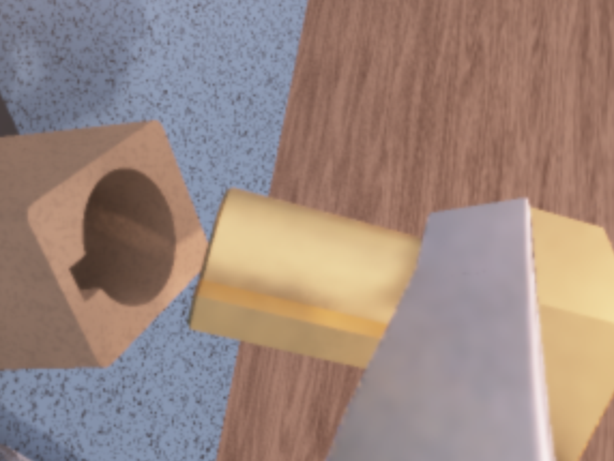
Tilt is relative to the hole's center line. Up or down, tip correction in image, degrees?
Down 19°
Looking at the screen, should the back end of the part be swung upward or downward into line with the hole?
upward
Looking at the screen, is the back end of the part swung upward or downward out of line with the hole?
downward
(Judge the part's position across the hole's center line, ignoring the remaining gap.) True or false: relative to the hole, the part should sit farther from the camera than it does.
True
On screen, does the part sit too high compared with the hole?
No
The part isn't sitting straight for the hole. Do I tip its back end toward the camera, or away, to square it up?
Toward
